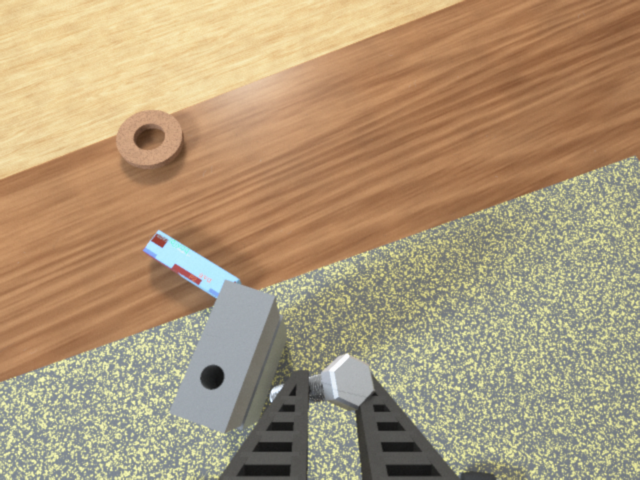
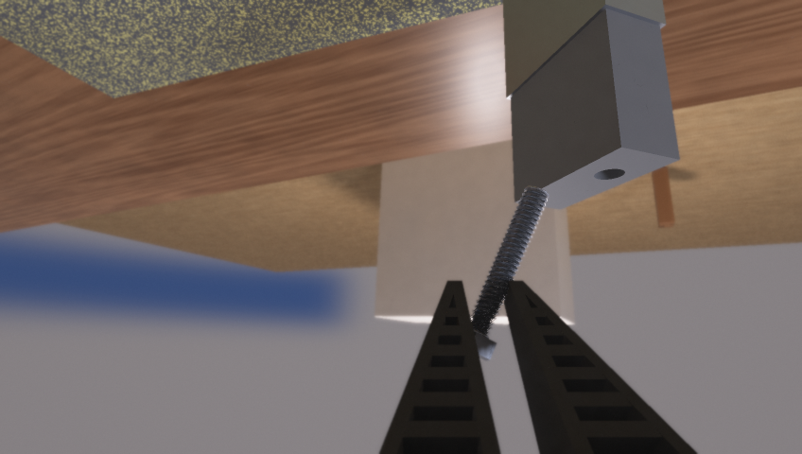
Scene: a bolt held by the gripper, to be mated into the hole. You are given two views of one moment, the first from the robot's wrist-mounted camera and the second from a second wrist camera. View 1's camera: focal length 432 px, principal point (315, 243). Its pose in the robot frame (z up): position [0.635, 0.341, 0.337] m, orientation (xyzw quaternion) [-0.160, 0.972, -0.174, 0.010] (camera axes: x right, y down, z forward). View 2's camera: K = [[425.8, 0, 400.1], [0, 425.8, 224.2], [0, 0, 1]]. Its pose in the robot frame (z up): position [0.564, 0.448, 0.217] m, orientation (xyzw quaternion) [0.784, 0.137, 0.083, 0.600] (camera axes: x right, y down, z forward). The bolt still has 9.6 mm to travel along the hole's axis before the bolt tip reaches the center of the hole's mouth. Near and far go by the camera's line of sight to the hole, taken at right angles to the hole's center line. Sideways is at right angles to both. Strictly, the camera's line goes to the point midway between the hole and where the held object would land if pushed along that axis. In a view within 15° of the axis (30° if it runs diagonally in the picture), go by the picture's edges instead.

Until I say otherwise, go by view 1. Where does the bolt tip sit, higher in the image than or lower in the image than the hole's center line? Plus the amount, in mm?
Lower, 7.2 mm

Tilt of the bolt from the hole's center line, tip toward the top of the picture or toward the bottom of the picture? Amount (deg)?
Down, 4 deg

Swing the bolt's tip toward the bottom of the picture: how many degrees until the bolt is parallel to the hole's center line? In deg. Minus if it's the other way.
-4

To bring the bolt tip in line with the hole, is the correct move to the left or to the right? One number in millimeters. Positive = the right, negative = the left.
-26.7

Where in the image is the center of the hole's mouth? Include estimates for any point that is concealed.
(212, 377)

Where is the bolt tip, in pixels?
(279, 396)

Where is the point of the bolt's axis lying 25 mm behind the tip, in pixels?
(308, 390)

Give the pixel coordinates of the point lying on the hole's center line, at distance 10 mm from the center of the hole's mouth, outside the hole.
(207, 375)

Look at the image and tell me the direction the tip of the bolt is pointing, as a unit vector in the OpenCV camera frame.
[-0.43, 0.37, 0.82]

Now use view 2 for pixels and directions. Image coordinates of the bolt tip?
(537, 191)

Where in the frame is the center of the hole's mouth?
(609, 174)

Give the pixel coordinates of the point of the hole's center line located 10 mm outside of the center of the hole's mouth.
(612, 202)

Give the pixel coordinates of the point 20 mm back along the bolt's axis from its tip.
(512, 248)

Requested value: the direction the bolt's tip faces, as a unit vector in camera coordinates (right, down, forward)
[0.43, -0.88, 0.18]

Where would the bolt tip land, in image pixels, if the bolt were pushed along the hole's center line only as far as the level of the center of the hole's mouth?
(535, 163)

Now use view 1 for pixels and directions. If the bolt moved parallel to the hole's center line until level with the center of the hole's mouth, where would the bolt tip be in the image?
(280, 396)
